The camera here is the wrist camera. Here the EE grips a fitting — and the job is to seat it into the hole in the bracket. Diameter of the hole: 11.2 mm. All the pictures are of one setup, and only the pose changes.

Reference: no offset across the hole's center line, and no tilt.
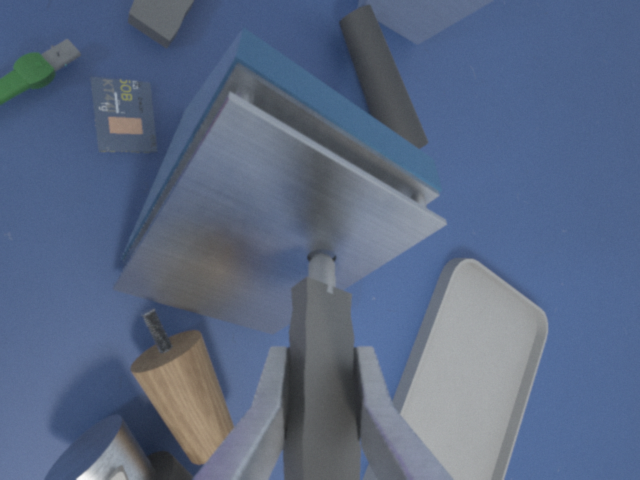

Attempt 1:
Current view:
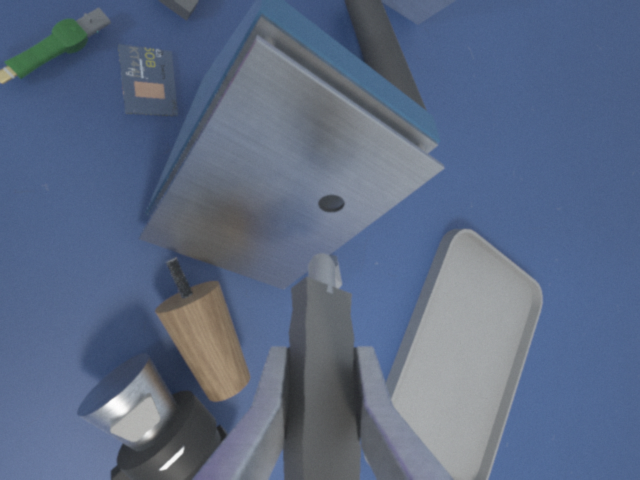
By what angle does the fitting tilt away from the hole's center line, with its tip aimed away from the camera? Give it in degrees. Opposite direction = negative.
0

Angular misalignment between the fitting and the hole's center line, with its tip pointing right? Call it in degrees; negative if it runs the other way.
0

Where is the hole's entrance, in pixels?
(331, 203)

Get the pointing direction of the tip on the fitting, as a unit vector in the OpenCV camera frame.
[0.00, -0.80, 0.60]

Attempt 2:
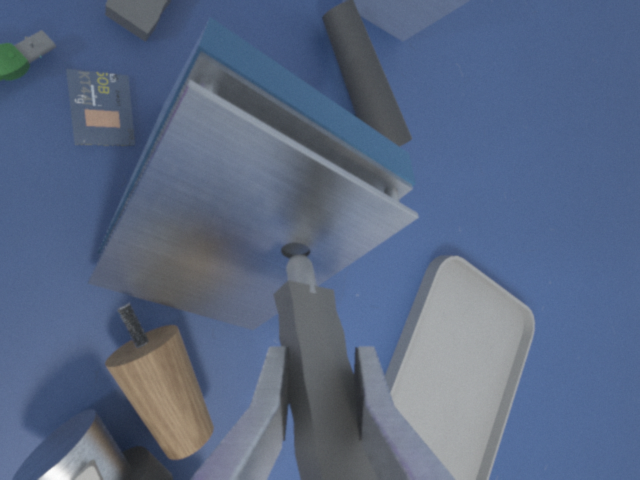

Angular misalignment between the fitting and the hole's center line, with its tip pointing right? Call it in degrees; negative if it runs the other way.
-11

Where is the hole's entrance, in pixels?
(295, 251)

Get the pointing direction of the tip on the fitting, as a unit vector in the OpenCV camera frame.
[-0.19, -0.79, 0.59]

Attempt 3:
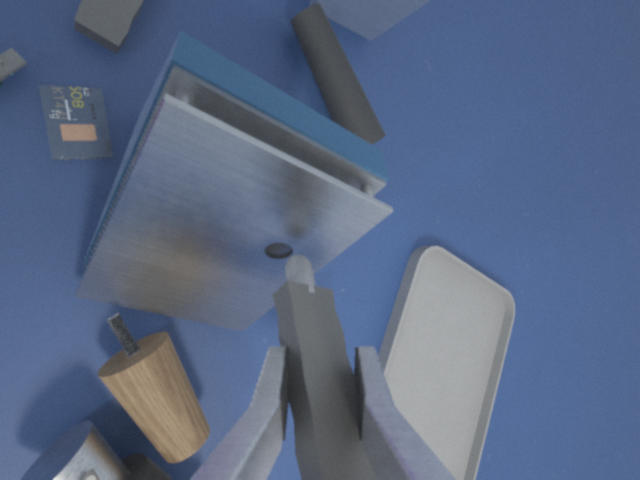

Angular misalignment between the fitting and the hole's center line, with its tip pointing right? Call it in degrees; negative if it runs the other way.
-7

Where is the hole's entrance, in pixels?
(278, 251)

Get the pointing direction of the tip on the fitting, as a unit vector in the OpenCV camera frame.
[-0.20, -0.78, 0.59]

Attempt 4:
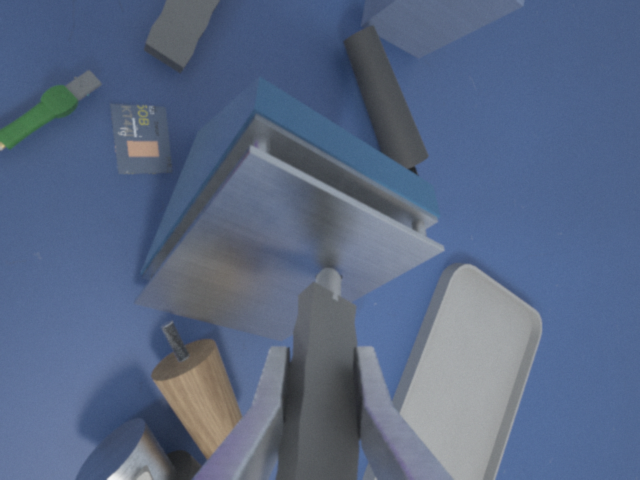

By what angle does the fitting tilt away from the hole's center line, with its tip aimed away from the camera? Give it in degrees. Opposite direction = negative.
15

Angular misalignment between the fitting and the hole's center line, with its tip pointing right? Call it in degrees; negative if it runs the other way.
3

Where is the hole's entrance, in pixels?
(328, 277)

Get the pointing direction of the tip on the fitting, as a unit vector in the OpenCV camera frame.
[0.06, -0.63, 0.77]

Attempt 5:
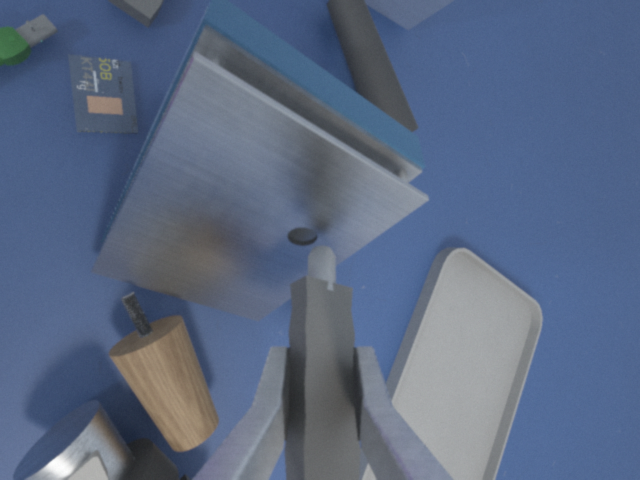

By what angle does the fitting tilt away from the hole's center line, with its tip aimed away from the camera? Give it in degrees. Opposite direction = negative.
-10

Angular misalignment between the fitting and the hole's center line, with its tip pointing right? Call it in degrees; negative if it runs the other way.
-1

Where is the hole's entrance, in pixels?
(302, 236)

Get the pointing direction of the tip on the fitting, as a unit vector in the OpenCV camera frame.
[0.00, -0.89, 0.46]

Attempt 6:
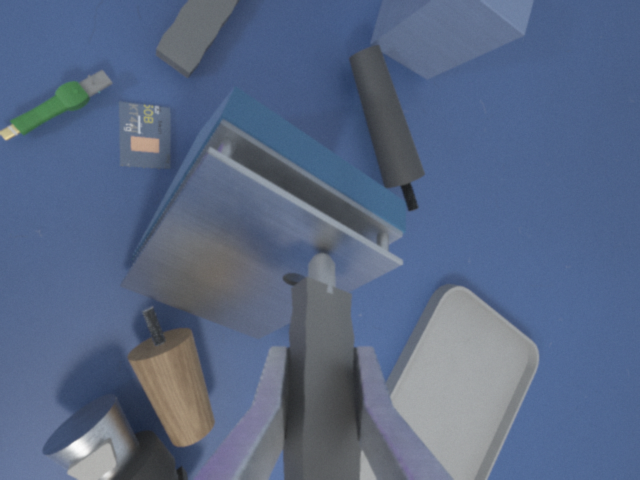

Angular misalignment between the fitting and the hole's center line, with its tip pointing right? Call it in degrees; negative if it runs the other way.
-7

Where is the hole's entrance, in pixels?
(295, 280)

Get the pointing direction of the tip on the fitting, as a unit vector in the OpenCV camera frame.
[0.00, -0.80, 0.60]

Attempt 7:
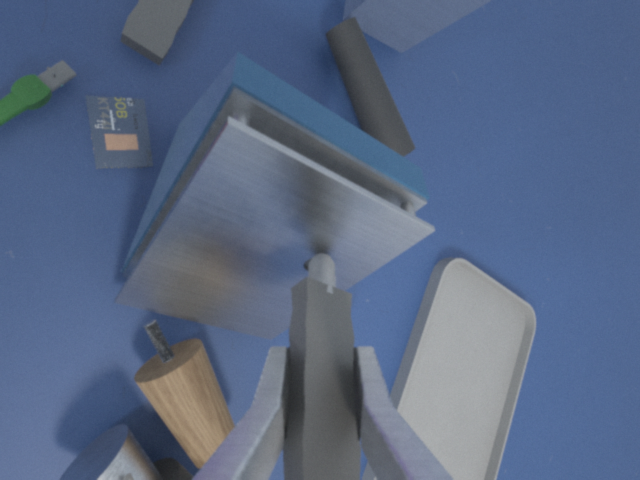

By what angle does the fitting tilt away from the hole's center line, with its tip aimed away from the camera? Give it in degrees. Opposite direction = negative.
0

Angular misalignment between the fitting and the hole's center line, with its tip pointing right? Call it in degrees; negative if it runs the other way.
2

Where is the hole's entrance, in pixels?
(317, 265)

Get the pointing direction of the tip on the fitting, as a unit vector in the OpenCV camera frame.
[0.00, -0.80, 0.60]
